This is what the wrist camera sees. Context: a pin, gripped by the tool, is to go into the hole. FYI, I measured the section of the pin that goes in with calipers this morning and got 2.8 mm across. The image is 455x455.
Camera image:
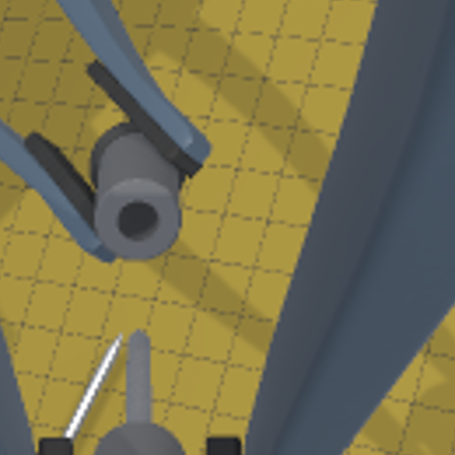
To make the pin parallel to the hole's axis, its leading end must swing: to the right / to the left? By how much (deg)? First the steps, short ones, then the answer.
Leading end at [138, 330]
30 mm back along its center line: [139, 425]
If it were straight, that would be at [139, 424]
The difference has a component of 0.0 px to the right
At about 9.25 px/mm, that's 0.0 / 9.25 = 0.0 mm
Its rear end leans asin(0.0 / 30) = 0° that way
So: 0°
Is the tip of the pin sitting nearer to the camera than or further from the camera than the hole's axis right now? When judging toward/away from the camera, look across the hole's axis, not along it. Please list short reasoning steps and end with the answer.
Leading end at [138, 330], hole at [138, 221]
Gap along the axis ≈ 16.0 mm
Pushed straight in, it lands at [138, 290]
Its miss has a component of 68.7 px further from the camera
Scale that way ≈ 7.11 px/mm
Offset = 68.7 / 7.11 = 9.7 mm
So: Further
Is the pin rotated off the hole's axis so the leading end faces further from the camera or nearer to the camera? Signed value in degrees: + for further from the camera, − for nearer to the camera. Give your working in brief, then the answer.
Leading end at [138, 330]
30 mm back along its center line: [139, 425]
If it were straight, that would be at [139, 424]
The difference has a component of 0.8 px further from the camera
At about 8.43 px/mm, that's 0.8 / 8.43 = 0.1 mm
Its rear end leans asin(0.1 / 30) = 0° that way
So: 0
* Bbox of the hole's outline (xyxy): [117, 201, 159, 241]
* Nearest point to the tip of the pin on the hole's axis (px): [138, 257]
